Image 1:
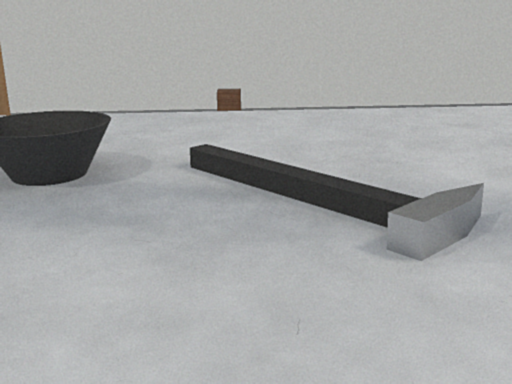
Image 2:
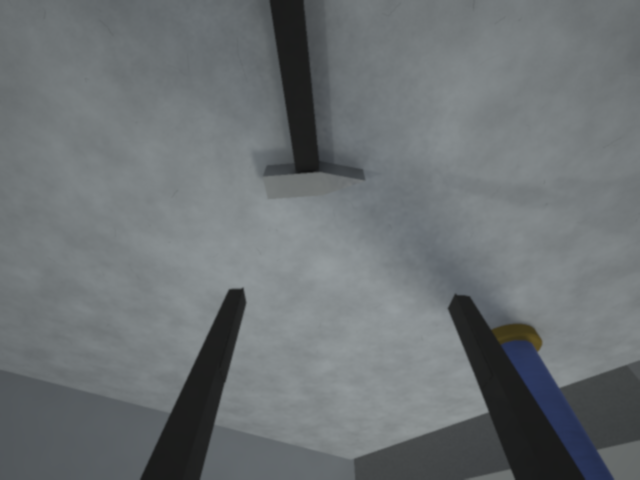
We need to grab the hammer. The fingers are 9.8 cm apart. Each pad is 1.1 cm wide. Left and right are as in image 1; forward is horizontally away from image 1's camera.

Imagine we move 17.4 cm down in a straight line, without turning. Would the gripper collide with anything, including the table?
No
